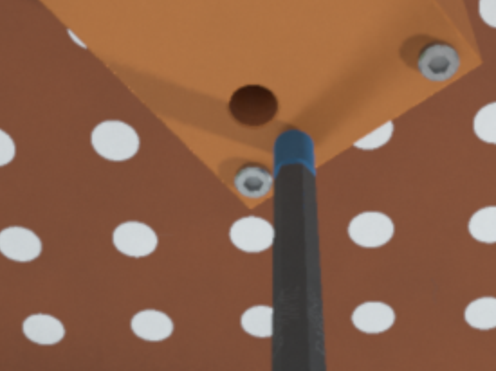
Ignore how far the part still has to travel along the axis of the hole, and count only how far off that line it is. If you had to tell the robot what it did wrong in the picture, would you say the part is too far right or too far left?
I'd say it's too far right.

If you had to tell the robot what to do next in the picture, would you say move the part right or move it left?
I'd say move it left.

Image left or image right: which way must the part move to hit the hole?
Image left

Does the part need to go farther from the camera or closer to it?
Closer to the camera, by 7.1 mm.
